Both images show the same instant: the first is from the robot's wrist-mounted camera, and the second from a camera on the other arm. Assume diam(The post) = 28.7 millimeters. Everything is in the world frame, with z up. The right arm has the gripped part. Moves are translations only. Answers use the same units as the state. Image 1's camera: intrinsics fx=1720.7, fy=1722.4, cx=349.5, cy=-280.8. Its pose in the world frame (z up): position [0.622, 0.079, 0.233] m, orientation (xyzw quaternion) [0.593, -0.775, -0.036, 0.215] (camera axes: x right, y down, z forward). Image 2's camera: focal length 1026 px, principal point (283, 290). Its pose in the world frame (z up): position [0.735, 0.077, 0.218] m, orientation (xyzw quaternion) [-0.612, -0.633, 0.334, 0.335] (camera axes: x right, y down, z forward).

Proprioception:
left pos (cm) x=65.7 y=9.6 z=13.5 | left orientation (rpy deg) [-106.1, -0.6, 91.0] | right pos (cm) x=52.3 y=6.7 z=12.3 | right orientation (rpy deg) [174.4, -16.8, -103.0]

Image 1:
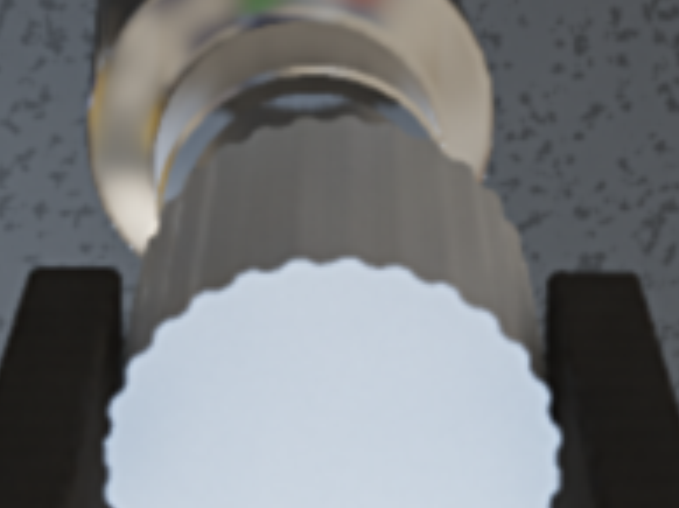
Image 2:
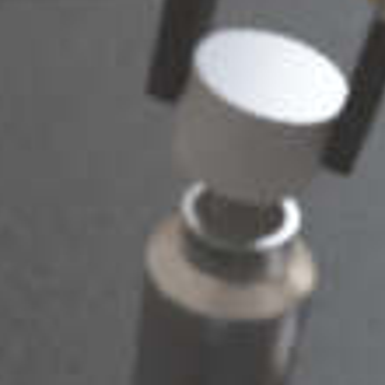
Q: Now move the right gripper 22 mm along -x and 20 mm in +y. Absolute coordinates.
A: x=50.1 y=8.7 z=12.3
